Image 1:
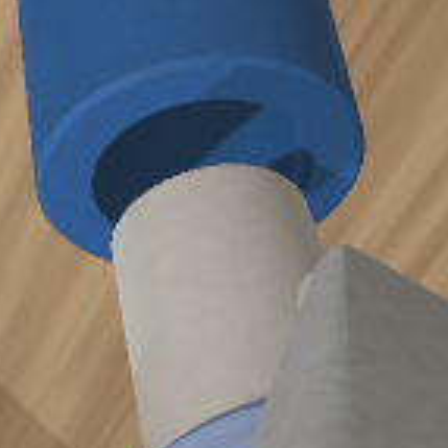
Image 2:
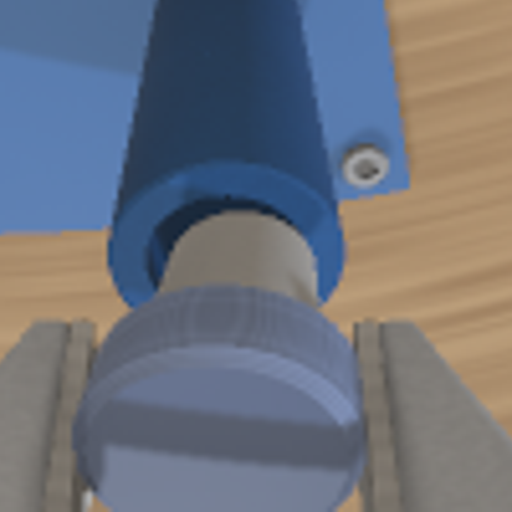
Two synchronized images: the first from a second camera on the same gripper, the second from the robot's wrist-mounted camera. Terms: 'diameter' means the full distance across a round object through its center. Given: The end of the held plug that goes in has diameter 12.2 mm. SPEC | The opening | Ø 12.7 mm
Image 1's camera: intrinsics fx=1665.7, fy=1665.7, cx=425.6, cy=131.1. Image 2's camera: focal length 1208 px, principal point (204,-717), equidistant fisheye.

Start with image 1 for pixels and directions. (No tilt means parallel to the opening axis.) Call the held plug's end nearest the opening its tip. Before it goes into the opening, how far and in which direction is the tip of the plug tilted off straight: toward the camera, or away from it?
2° away from the camera
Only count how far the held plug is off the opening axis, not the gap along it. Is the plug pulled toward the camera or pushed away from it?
pushed
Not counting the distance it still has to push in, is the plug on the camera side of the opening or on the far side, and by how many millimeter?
On the far side, 1 mm.
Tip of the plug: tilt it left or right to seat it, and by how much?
Right by 4°
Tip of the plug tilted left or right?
Left
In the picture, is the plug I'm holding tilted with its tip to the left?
Yes
